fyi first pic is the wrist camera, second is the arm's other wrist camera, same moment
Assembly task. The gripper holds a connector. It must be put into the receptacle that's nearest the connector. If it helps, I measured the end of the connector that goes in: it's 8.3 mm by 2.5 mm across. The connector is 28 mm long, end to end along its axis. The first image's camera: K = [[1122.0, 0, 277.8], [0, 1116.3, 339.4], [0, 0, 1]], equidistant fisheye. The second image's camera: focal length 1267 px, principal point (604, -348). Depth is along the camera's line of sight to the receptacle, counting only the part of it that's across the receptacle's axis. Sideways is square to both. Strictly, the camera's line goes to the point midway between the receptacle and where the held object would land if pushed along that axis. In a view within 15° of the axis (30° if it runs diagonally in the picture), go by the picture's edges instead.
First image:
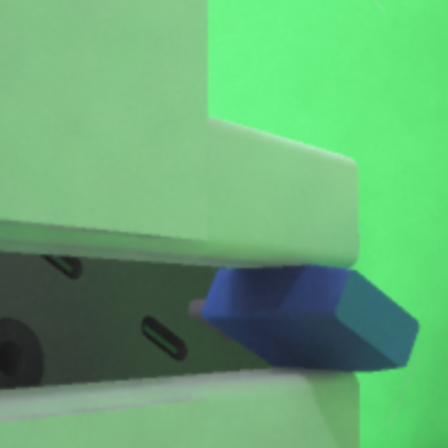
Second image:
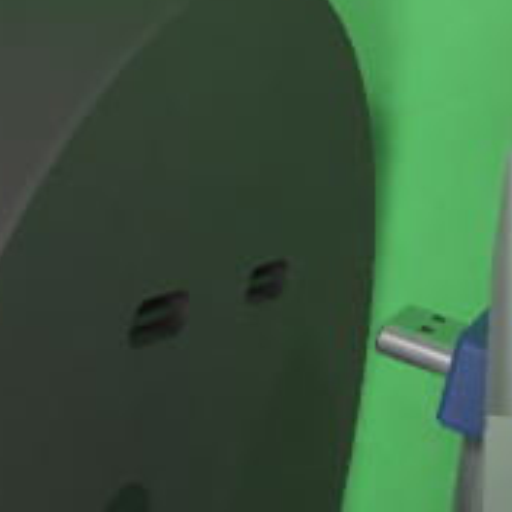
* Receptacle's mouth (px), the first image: (164, 338)
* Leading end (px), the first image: (211, 320)
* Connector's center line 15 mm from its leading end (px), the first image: (294, 319)
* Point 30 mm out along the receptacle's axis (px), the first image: (336, 303)
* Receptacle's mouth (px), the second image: (267, 282)
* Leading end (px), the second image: (392, 326)
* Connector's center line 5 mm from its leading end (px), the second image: (447, 346)
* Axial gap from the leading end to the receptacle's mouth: 12.8 mm
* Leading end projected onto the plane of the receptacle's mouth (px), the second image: (249, 305)
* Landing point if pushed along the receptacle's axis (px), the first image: (144, 334)
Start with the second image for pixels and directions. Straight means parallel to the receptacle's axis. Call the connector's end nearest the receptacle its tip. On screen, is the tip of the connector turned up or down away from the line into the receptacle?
up
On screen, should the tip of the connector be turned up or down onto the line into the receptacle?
down
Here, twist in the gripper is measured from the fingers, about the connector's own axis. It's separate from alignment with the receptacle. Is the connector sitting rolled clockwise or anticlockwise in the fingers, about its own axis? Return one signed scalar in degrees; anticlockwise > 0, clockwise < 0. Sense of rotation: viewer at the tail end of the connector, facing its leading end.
-28
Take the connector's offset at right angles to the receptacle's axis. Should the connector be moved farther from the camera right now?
Yes
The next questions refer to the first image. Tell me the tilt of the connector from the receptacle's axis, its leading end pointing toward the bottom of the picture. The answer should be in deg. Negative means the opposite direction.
-8
